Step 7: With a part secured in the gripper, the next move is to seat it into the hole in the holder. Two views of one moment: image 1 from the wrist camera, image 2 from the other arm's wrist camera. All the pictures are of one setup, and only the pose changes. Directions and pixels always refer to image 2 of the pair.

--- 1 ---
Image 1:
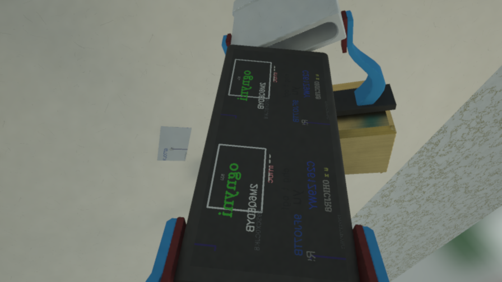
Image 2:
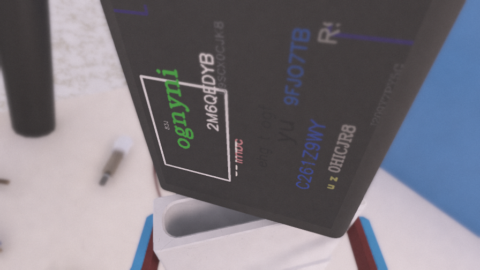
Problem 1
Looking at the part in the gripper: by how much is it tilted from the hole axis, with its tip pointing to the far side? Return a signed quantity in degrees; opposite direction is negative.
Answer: -5
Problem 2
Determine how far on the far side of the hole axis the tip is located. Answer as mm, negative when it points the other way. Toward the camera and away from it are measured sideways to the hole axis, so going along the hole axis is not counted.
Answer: -2

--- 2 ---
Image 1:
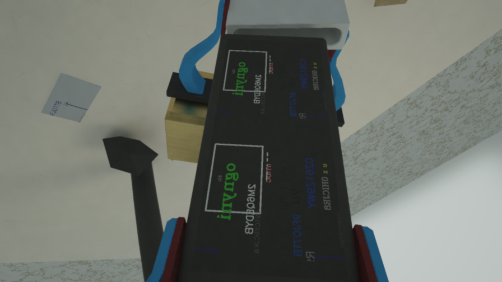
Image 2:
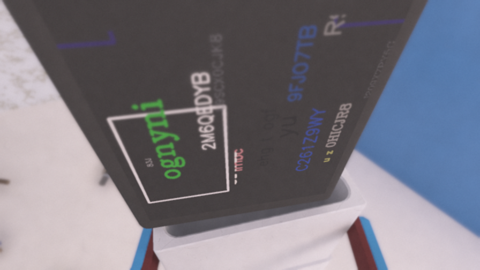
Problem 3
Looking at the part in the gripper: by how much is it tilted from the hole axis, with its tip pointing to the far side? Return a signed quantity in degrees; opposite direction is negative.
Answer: 0
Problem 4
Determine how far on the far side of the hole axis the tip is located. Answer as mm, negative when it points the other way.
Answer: -2

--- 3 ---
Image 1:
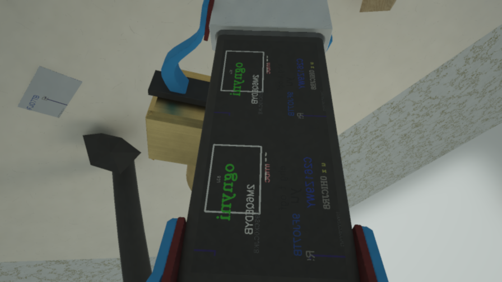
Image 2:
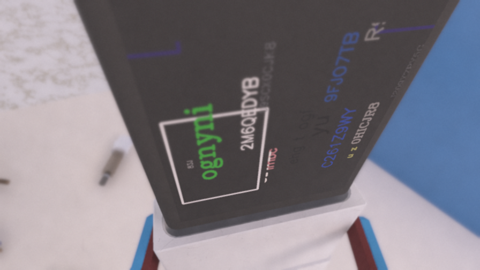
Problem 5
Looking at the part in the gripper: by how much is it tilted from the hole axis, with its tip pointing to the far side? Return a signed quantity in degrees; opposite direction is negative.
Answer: 0
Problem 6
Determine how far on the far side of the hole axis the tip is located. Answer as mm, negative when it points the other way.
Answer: 0

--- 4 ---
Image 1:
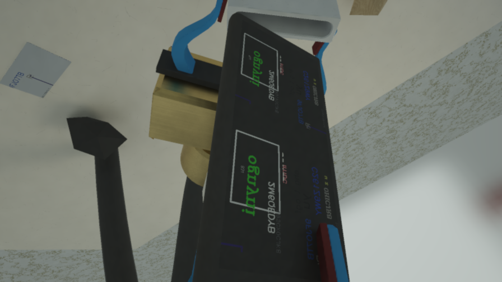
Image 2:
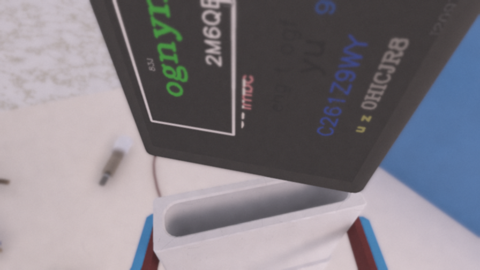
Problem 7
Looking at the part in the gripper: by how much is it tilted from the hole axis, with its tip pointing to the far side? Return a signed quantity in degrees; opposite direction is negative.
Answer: 0
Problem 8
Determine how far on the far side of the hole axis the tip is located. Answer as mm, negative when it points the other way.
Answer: 1

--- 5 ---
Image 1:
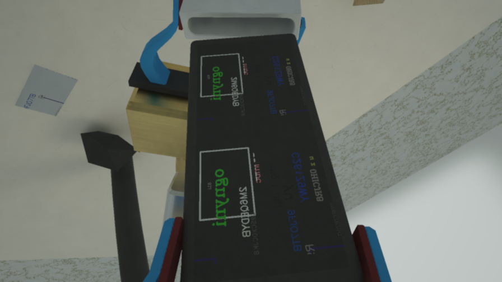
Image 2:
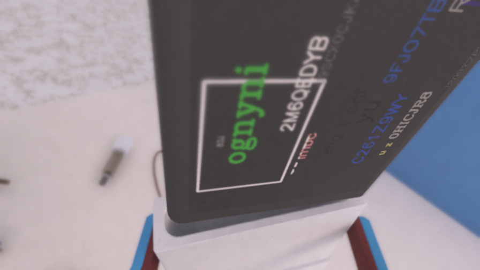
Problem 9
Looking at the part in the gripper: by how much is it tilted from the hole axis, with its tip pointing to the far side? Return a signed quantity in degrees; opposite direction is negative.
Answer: -3
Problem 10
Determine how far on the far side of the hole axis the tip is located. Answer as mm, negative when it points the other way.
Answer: -2
